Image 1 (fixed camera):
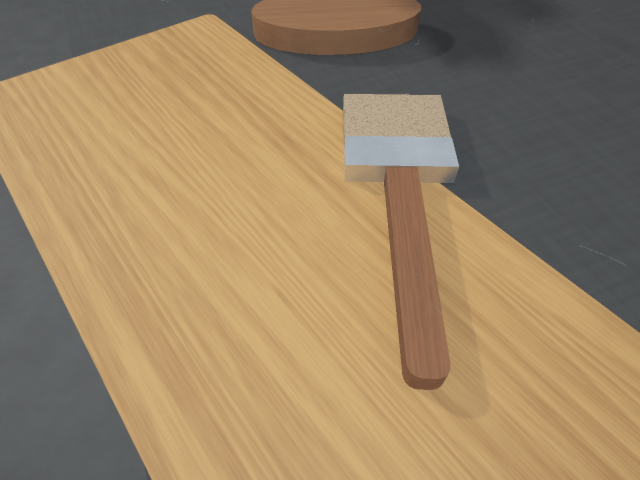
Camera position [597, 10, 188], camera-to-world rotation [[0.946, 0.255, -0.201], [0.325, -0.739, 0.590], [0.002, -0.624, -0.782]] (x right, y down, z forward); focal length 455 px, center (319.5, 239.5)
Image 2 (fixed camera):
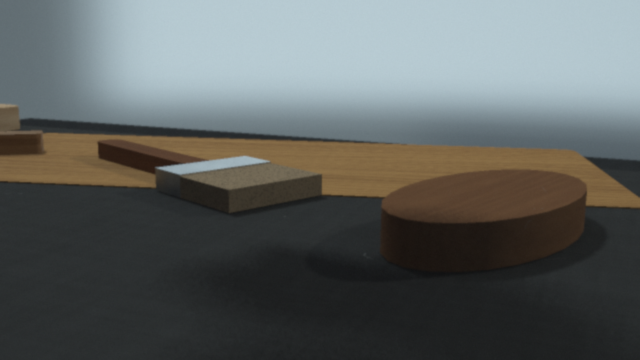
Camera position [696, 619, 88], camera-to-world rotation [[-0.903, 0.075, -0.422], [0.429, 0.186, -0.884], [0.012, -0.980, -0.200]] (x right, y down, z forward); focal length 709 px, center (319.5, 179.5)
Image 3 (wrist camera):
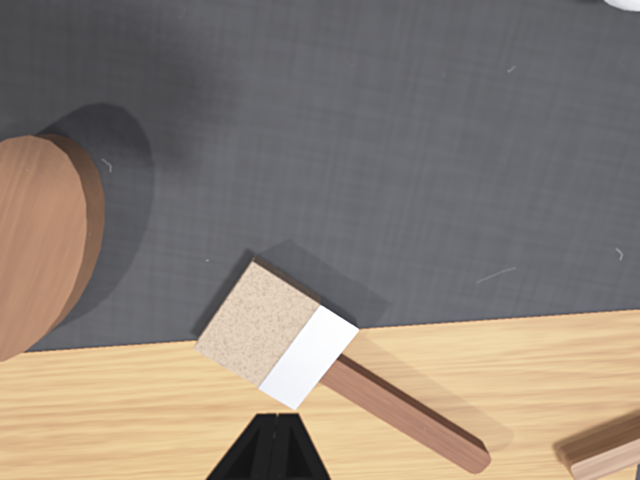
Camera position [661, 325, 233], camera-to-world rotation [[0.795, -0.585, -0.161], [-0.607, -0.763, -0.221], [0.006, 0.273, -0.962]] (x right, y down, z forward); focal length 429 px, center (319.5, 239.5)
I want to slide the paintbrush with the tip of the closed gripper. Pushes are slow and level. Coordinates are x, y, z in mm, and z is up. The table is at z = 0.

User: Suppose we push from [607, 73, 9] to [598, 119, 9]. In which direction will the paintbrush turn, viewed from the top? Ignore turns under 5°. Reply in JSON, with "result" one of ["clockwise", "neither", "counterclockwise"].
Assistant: {"result": "neither"}
